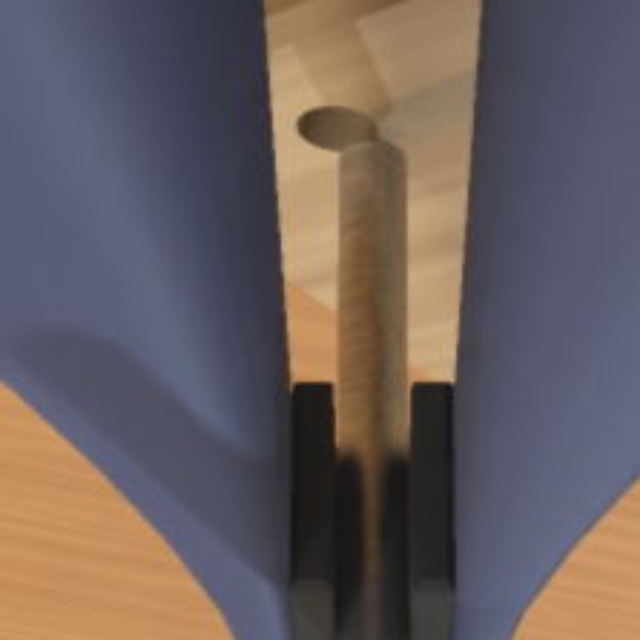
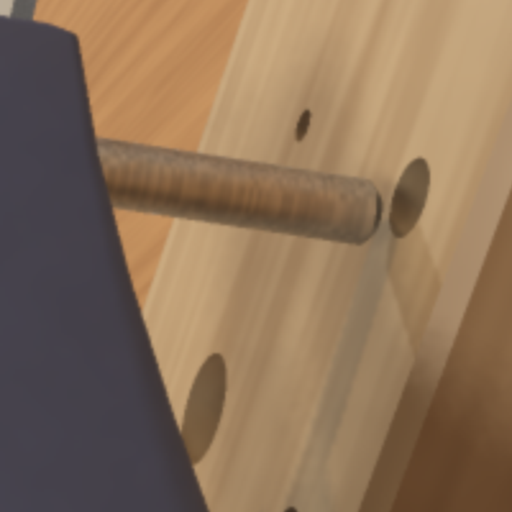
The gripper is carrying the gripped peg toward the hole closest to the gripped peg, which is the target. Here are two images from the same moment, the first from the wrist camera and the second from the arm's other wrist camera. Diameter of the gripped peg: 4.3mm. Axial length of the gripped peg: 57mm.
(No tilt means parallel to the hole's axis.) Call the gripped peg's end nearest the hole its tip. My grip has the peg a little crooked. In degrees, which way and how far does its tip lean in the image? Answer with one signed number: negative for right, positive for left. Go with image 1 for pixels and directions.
5°
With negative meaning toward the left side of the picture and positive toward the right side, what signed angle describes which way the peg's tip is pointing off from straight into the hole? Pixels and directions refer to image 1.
-5°
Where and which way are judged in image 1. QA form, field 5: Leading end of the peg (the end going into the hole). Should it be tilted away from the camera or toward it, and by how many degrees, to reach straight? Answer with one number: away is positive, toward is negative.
-6°
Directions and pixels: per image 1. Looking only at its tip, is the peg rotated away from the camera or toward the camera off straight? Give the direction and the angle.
Away from the camera, 6°
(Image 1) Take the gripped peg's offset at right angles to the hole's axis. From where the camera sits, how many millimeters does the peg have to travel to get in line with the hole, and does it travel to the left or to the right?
2.3 mm, to the left
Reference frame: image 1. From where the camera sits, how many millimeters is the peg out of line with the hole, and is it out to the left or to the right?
2.3 mm, to the right
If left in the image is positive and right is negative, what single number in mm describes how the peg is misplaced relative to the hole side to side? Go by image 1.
-2.3 mm
